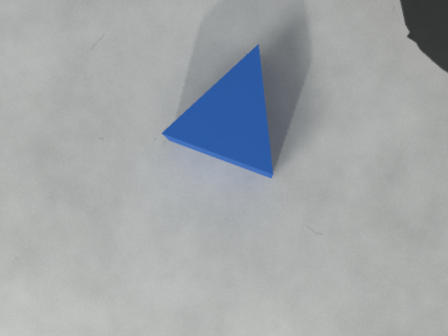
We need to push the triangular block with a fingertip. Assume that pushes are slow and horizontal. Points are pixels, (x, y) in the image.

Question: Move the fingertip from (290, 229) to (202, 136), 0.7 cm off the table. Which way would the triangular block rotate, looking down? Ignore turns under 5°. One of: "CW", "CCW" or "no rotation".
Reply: CW
